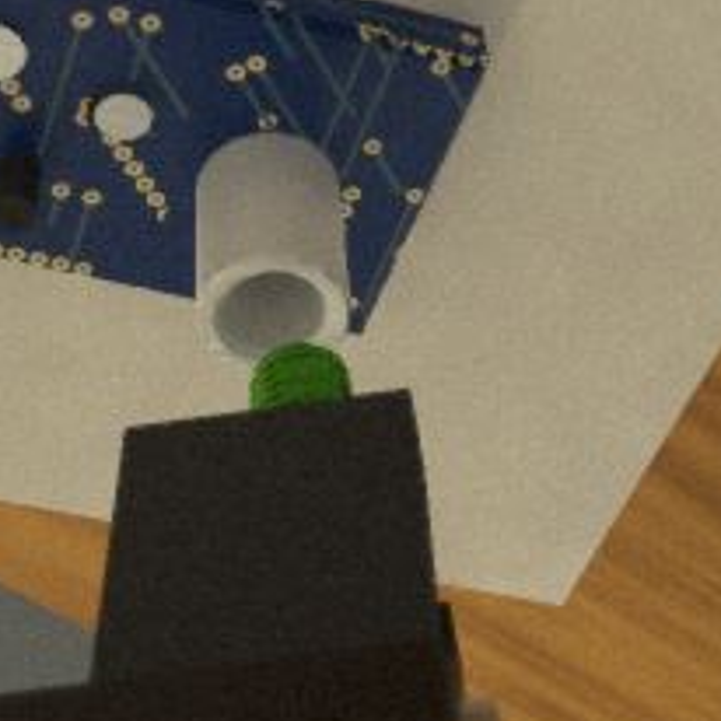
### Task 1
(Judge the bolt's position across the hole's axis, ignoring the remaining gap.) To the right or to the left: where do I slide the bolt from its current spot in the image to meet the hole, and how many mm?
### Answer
To the left, 2 mm

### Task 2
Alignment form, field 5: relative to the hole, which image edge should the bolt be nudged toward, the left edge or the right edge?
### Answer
Left edge
